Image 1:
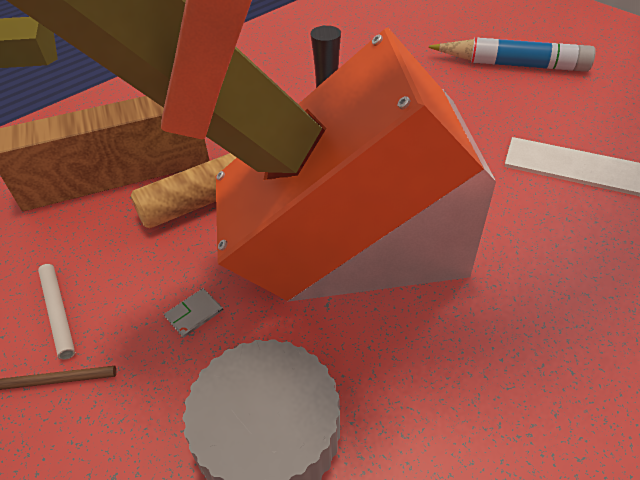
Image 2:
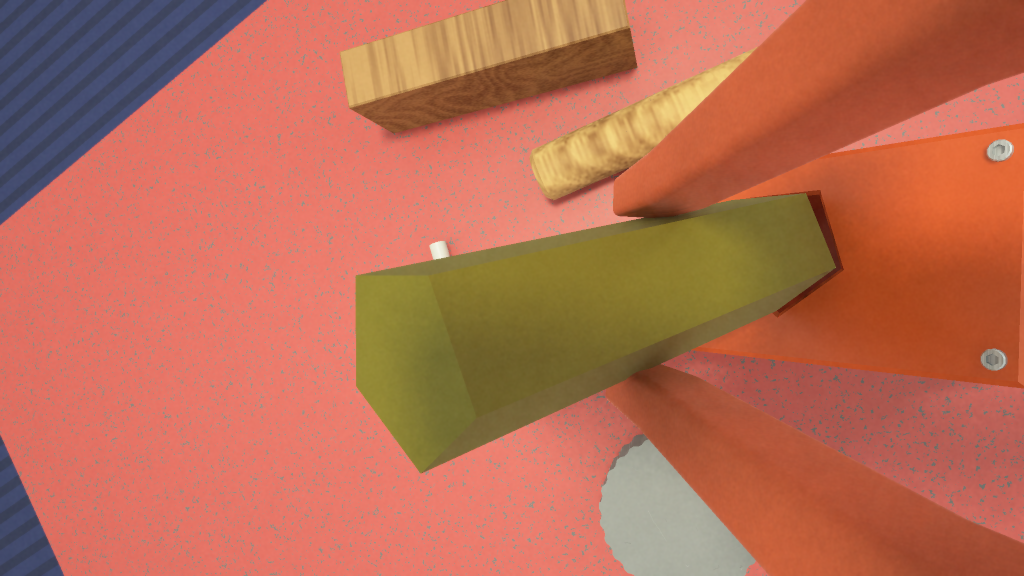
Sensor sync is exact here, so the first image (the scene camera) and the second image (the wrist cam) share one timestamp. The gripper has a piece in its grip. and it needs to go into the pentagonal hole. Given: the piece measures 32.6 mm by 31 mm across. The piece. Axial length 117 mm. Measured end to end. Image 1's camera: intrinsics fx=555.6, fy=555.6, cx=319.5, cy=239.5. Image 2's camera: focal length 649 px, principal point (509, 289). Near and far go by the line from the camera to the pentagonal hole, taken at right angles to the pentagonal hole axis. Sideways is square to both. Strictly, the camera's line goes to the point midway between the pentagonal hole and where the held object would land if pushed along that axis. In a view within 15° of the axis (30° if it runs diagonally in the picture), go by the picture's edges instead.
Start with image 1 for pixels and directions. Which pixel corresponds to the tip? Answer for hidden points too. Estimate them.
(286, 141)
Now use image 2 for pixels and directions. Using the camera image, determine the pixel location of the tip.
(771, 248)
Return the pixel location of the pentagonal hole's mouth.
(779, 249)
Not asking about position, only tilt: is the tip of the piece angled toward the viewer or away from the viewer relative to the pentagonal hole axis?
away
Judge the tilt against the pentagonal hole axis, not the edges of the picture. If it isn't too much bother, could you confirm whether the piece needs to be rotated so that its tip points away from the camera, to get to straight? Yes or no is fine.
No
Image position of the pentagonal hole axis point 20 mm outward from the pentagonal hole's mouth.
(734, 244)
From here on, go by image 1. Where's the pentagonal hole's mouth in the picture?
(292, 146)
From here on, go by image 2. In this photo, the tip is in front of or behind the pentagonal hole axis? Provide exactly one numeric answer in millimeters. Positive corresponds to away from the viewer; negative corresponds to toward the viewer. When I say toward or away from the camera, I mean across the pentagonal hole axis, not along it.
-0.1
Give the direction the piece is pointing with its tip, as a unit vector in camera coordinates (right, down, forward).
[0.73, -0.19, 0.65]
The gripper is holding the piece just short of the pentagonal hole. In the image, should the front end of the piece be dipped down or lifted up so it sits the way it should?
down
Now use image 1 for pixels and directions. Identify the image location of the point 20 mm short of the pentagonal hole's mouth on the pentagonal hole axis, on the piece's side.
(256, 118)
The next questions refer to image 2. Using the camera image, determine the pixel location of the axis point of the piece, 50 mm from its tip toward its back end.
(663, 283)
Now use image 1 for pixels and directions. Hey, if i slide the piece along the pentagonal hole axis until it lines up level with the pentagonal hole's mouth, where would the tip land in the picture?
(292, 146)
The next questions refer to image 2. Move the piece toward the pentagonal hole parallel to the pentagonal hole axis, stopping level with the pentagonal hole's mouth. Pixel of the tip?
(779, 249)
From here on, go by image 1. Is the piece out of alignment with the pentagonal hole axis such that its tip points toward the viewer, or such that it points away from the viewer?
away
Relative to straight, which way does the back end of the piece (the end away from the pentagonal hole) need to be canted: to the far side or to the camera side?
Far side
